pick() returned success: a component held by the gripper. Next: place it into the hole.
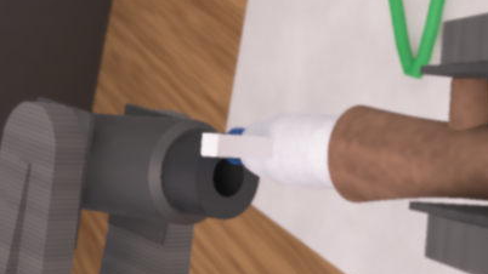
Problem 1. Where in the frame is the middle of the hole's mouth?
(228, 176)
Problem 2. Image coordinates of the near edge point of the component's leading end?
(221, 144)
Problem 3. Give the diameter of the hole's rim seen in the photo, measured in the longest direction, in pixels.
42 px
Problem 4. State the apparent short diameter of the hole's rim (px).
31 px
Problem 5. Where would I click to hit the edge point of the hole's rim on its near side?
(212, 175)
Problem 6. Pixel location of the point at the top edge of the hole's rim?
(230, 155)
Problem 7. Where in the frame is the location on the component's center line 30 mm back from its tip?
(417, 157)
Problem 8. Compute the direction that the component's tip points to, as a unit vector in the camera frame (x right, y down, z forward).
[-0.79, -0.04, 0.61]
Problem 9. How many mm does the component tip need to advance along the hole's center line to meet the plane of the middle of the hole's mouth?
0.9 mm
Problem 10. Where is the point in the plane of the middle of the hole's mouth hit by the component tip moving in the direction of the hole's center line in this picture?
(230, 145)
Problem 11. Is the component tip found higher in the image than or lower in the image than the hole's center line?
higher
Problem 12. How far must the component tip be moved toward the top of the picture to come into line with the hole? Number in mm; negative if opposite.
-4.2
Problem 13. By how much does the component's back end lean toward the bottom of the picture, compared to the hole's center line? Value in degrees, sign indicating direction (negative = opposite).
-1
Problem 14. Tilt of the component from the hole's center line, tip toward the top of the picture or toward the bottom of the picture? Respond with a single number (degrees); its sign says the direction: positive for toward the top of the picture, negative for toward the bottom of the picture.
-1
